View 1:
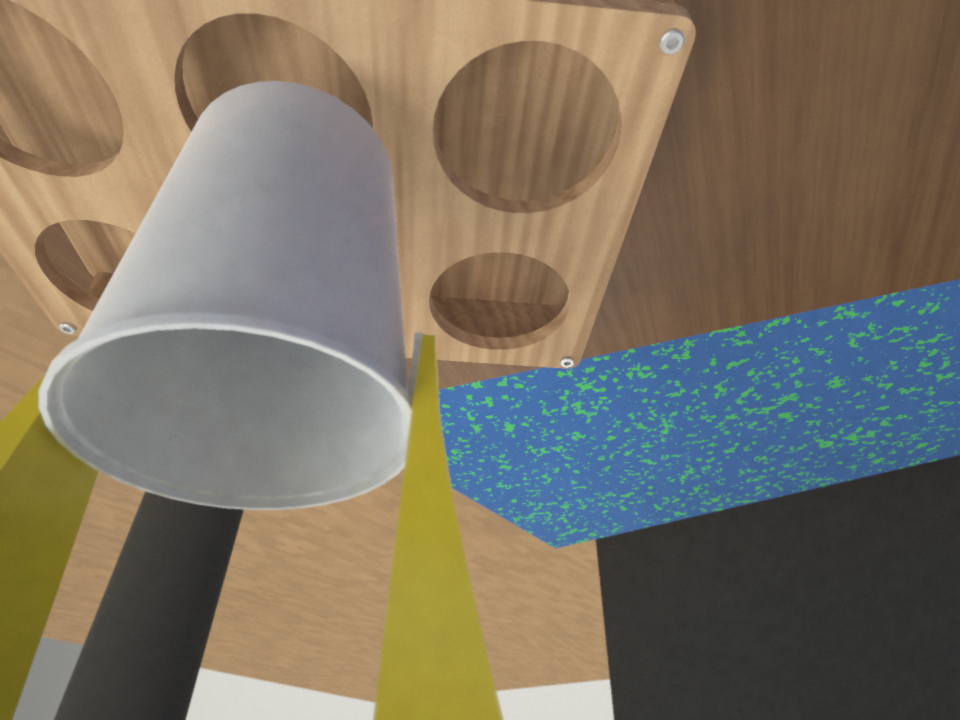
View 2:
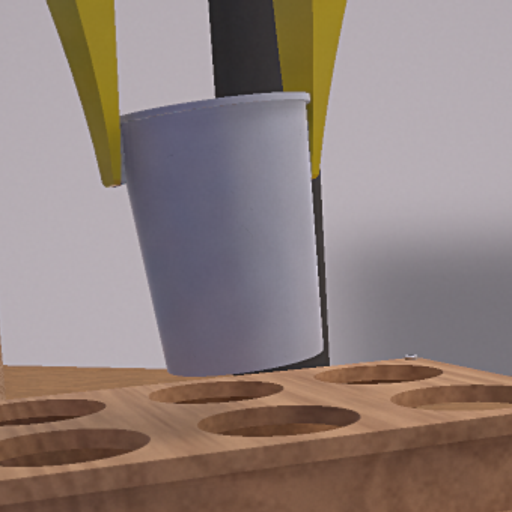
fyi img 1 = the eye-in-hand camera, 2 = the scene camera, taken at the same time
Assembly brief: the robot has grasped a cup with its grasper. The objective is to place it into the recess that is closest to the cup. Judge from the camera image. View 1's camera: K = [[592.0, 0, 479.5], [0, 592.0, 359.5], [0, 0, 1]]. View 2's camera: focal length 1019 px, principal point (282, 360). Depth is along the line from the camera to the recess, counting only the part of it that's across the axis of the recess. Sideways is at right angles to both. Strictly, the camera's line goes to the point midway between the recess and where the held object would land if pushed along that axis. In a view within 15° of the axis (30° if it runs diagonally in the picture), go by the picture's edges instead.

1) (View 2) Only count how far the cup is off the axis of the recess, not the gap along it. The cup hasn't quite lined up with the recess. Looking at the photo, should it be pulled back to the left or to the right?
It should be pulled back to the right.

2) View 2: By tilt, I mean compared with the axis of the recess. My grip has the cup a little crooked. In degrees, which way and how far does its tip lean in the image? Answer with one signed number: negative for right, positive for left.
-5°

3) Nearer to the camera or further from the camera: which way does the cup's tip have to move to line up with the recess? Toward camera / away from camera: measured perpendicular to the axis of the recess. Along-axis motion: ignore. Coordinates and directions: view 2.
Nearer

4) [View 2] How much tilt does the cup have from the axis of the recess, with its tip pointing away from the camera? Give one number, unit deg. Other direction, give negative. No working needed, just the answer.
2

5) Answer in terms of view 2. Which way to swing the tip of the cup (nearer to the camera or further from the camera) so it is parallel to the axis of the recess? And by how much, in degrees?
Nearer, 2°

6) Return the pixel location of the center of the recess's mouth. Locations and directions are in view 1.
(276, 115)

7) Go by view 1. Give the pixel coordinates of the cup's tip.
(295, 175)

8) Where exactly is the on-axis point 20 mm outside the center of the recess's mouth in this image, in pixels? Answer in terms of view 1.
(258, 159)

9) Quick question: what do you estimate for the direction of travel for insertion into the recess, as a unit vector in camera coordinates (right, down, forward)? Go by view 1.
[0.02, -0.79, 0.61]

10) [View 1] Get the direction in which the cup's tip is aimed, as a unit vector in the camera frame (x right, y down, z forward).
[-0.07, -0.79, 0.61]

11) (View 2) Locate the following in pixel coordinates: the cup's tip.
(245, 359)

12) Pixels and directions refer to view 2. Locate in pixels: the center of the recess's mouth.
(278, 419)

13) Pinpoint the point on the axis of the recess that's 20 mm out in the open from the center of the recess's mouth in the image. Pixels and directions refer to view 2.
(275, 356)

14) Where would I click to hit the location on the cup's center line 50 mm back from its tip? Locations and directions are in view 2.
(222, 198)

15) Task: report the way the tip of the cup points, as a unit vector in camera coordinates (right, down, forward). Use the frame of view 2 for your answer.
[0.14, 0.98, 0.16]

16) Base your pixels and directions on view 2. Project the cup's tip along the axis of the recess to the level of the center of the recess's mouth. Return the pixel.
(249, 420)

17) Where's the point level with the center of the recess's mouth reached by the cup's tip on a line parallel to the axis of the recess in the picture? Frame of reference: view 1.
(311, 133)

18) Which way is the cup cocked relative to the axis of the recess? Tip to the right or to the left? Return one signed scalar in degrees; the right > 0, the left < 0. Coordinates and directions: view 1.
-5
